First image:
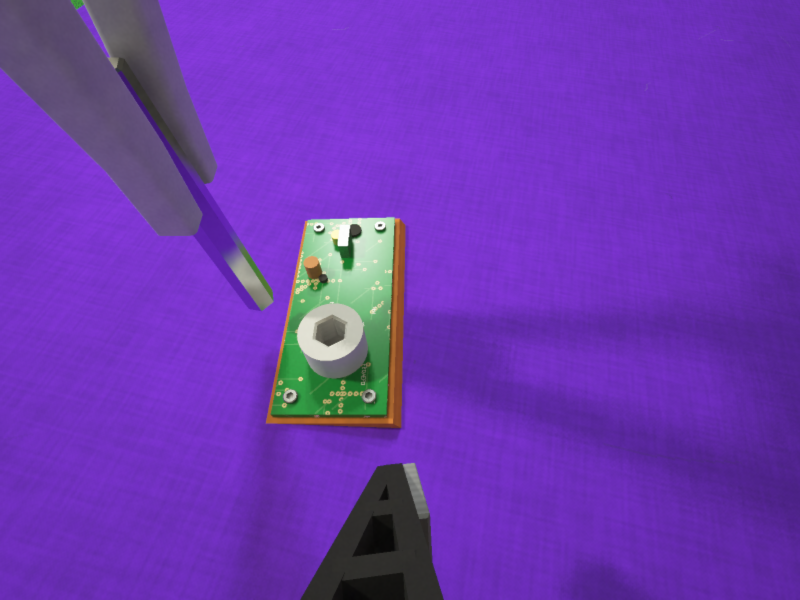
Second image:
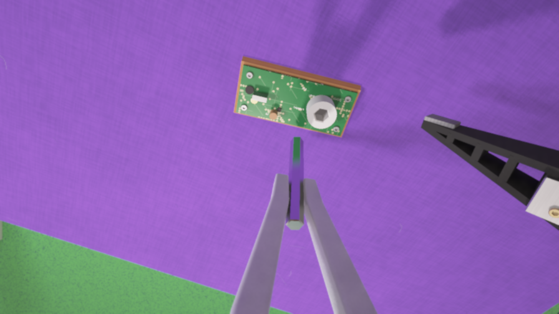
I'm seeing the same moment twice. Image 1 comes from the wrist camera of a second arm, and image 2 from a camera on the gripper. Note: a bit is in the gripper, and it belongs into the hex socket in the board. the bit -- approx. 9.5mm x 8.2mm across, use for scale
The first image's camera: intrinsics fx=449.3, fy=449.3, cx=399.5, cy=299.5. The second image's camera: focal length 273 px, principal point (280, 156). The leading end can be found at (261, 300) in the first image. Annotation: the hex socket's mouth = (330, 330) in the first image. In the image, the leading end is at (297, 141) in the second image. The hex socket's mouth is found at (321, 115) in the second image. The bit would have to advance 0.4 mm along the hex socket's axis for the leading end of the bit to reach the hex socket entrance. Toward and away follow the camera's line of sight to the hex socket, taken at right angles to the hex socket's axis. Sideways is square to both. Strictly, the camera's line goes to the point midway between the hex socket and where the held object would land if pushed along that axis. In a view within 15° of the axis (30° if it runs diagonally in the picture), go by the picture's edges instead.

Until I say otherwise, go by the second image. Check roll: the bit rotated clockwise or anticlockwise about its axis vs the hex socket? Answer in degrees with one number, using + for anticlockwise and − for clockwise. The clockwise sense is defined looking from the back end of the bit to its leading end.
16

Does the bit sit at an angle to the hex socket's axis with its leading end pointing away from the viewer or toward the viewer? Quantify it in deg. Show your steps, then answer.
Leading end at (297, 141)
50 mm back along its center line: (295, 189)
If it were straight, that would be at (297, 184)
The difference has a component of 5.0 px away from the viewer
At about 1.34 px/mm, that's 5.0 / 1.34 = 3.7 mm
Its back end leans asin(3.7 / 50) = 4° that way, so its leading end points toward the viewer
So: toward, 4°

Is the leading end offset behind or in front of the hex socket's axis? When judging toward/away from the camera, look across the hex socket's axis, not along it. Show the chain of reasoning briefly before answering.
The second image: leading end at (297, 141), hex socket at (321, 115)
The first image: leading end at (261, 300), hex socket at (330, 330)
Let g be the gap along the axis, d the offset away from the second image's camera, and s the offset to the right in the second image
s ≈ -19.2 mm
In the second image it looks 14.1 mm out along the axis: 0.43 g + 0.9 d + 0.11 s = 14.1
In the first image it looks 16.9 mm out along the axis: 0.54 g + 0.03 d - 0.84 s = 16.9
Solving: g = 0.4 mm, d = 17.8 mm
So: behind

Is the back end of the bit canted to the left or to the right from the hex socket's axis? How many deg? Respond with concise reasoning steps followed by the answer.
Leading end at (297, 141)
50 mm back along its center line: (295, 189)
If it were straight, that would be at (297, 184)
The difference has a component of 2.9 px to the left
At about 1.71 px/mm, that's 2.9 / 1.71 = 1.7 mm
Its back end leans asin(1.7 / 50) = 2° that way, so its leading end points to the right
So: left, 2°
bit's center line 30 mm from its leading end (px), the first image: (217, 237)
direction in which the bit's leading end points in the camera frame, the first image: [0.14, 0.56, 0.81]
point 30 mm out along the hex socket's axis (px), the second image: (326, 136)
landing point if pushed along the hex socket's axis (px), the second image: (297, 140)
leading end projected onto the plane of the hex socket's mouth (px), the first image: (261, 301)

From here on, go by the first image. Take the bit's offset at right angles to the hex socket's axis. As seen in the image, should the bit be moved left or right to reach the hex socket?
Right

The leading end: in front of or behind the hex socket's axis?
behind

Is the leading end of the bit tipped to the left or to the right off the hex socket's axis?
right

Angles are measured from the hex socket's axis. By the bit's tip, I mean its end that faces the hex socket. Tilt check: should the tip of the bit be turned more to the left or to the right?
left
